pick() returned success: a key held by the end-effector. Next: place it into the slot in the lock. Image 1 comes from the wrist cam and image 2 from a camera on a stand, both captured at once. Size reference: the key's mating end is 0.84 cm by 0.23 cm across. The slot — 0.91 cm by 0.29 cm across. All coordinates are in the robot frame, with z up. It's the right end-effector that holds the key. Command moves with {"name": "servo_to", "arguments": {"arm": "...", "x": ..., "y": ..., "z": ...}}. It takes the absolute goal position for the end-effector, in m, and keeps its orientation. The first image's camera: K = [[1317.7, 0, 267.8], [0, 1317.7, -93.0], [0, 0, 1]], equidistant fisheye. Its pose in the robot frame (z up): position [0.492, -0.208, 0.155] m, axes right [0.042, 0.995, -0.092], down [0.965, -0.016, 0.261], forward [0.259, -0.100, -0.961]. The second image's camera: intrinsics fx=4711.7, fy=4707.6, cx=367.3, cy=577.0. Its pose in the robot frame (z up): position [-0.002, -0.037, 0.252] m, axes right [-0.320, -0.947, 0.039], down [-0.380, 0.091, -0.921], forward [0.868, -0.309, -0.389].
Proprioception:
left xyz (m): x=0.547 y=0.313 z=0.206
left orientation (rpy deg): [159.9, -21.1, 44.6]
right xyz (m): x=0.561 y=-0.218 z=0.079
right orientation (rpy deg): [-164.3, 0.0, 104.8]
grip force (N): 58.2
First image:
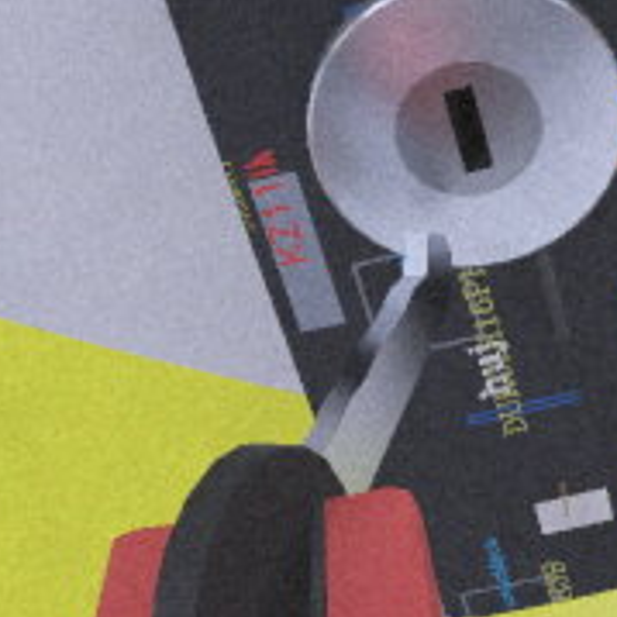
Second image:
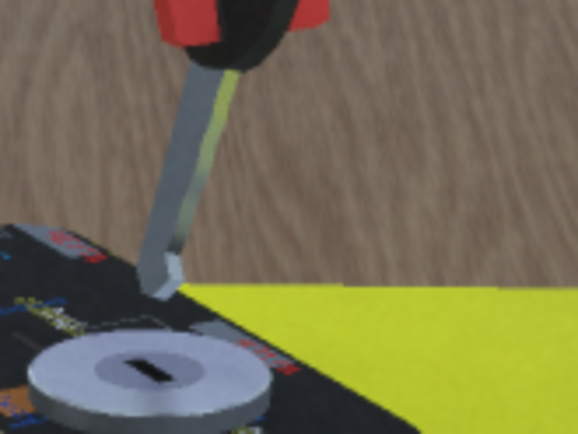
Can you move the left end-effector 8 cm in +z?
{"name": "servo_to", "arguments": {"arm": "left", "x": 0.547, "y": 0.313, "z": 0.286}}
